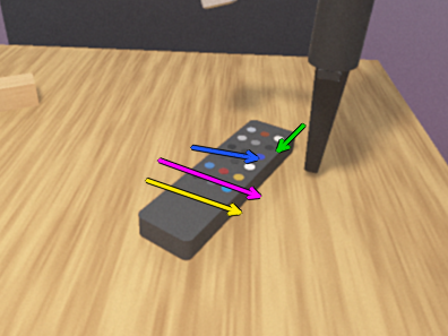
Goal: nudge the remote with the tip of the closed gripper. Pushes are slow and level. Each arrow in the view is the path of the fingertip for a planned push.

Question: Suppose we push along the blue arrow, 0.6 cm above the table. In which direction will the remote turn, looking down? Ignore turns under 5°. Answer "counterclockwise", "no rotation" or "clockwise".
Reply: clockwise
